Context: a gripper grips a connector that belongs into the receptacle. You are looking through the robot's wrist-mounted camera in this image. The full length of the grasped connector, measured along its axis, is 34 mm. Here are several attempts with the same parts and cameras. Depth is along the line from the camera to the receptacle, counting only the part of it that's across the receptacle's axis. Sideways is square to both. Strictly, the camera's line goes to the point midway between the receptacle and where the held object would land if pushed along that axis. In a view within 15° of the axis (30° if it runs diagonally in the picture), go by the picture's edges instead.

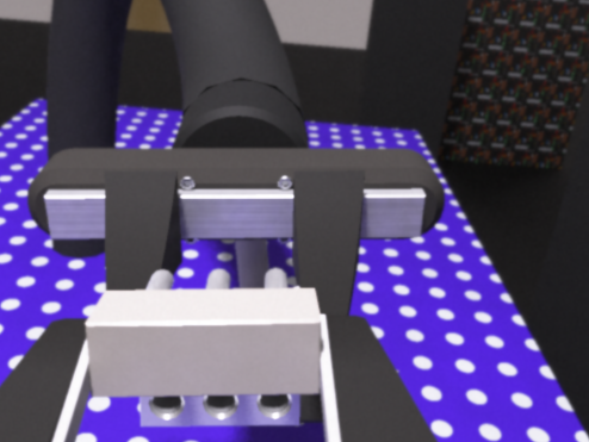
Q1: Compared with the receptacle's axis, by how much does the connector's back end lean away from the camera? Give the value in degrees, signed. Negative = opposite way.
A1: 0.0
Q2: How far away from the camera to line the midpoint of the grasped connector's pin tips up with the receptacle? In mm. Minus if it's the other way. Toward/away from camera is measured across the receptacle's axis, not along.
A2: 29
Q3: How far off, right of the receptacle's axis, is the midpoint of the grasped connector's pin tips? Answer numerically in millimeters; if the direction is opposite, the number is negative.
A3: -4

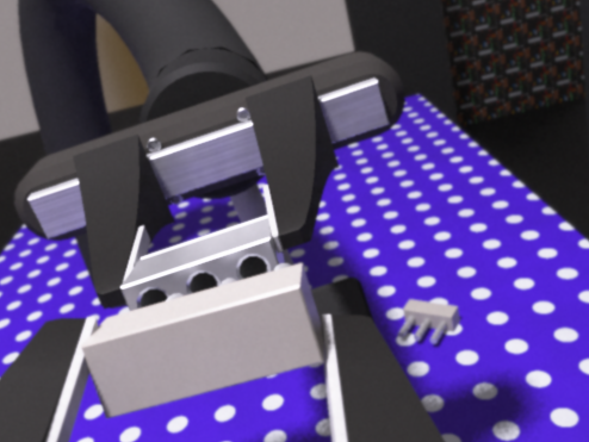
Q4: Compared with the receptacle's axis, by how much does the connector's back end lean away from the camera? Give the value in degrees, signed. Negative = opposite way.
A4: -0.6
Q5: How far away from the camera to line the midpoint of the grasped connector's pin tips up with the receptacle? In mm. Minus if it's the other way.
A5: 4
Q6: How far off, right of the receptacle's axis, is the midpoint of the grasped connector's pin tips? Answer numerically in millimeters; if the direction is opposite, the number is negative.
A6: 6

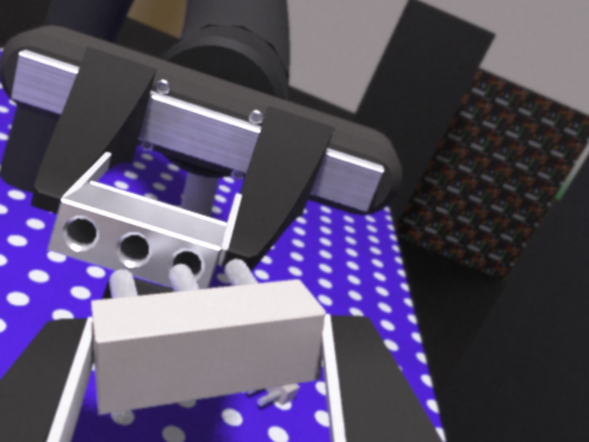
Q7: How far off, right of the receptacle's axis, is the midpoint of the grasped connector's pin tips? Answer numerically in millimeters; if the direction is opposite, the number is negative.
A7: 11

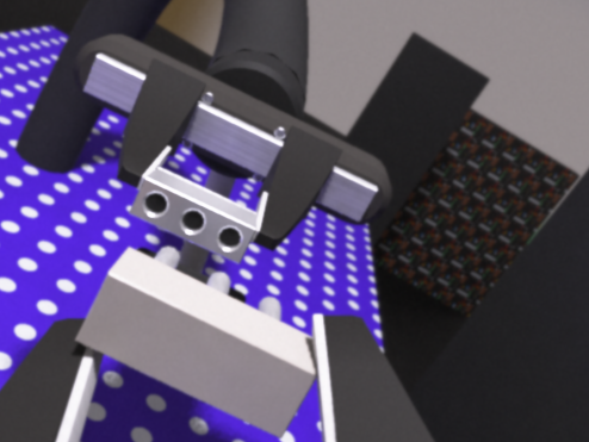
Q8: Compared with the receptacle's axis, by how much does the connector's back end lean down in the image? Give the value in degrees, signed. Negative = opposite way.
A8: 2.7
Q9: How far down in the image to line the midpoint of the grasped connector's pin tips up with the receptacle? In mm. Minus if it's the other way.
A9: -2
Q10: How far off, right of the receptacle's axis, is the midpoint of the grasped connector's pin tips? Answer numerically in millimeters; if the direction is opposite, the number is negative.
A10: 11

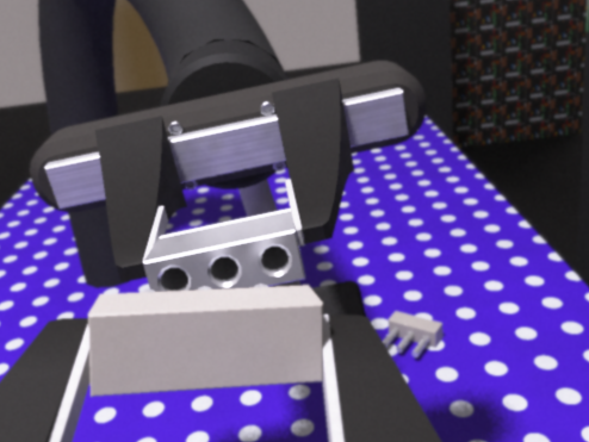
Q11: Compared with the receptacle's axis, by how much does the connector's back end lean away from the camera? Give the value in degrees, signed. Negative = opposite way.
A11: -7.5
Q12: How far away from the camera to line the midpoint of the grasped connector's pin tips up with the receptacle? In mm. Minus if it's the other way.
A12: -3
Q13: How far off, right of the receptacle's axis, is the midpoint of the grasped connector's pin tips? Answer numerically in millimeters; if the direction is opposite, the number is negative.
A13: -3

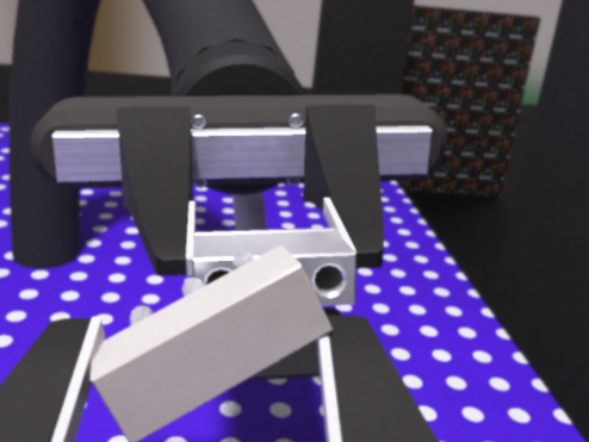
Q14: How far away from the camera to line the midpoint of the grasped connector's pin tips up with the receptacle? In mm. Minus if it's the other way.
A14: 3
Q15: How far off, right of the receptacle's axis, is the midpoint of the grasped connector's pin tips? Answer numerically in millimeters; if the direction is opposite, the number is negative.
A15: -18

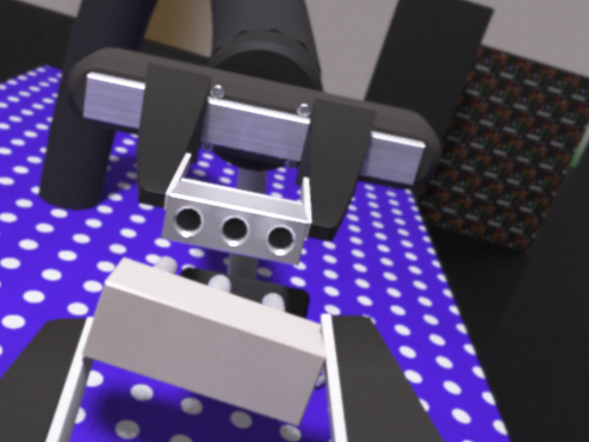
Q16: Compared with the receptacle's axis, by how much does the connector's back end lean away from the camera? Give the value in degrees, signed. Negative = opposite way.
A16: 0.0
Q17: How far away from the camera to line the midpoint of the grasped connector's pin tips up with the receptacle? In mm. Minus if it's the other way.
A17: -6
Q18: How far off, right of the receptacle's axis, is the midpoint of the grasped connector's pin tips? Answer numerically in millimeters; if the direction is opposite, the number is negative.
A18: -1

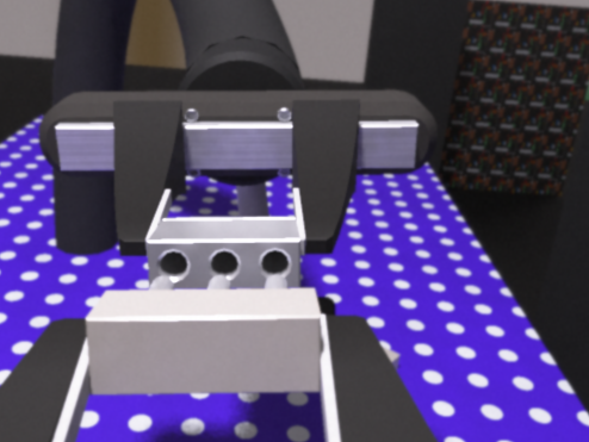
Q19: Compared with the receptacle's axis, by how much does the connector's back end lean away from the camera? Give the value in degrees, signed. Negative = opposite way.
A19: 0.0
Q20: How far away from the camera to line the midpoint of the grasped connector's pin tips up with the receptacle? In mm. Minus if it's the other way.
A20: 0
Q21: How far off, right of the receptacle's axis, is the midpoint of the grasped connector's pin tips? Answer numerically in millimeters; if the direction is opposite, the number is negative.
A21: 0
